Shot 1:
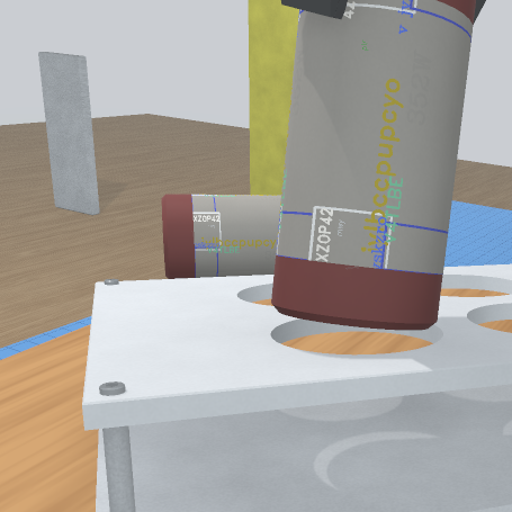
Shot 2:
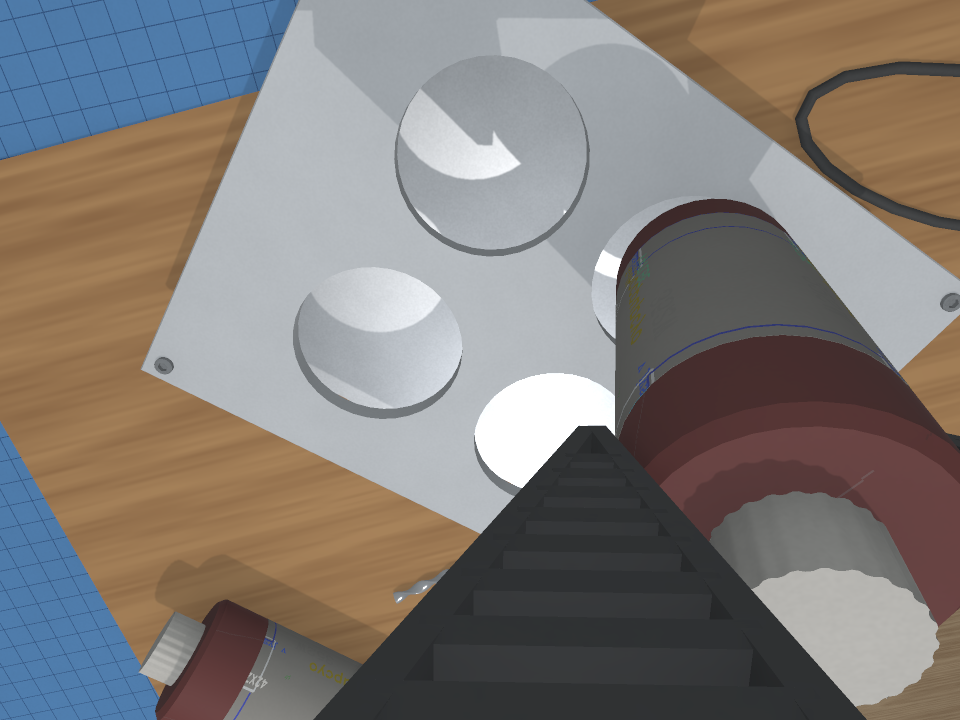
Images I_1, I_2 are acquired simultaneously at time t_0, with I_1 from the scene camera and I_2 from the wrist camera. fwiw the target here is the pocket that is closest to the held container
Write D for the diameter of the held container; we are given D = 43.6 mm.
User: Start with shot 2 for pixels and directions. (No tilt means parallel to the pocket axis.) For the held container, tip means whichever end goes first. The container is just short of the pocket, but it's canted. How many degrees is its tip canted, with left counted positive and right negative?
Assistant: -10°
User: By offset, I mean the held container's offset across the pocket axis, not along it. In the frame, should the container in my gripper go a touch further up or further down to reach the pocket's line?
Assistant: down
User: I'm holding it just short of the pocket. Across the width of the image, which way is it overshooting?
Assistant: To the right.
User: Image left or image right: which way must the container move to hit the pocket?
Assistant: Image left
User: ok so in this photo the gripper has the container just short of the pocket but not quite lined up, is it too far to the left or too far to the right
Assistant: too far to the right
